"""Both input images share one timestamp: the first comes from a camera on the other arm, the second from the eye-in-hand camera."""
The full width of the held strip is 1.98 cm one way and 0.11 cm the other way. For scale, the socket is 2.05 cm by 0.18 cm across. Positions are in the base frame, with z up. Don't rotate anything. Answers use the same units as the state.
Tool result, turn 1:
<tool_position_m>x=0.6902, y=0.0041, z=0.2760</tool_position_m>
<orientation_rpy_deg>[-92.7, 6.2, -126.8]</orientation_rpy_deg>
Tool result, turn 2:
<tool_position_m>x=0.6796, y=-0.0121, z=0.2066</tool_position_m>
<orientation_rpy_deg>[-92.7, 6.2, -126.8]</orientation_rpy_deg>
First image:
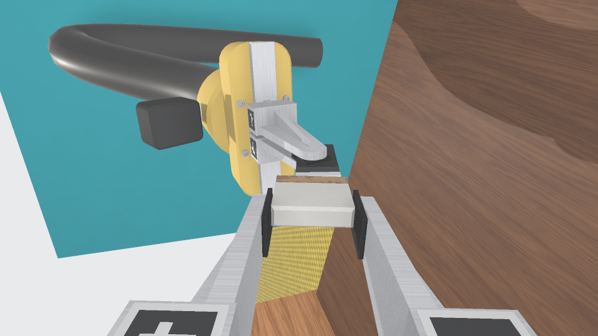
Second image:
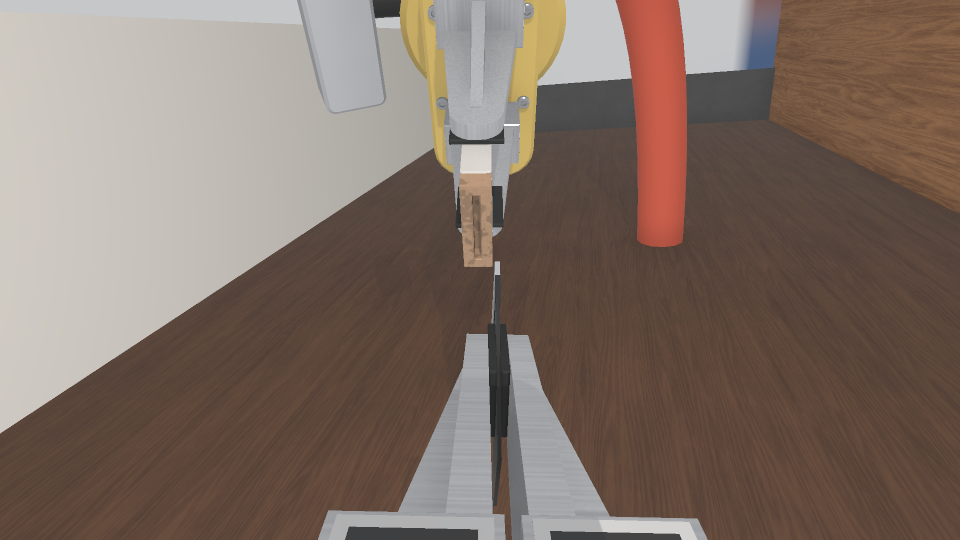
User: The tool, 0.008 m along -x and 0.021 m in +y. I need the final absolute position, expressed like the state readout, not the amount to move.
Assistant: x=0.6716, y=0.0089, z=0.2066
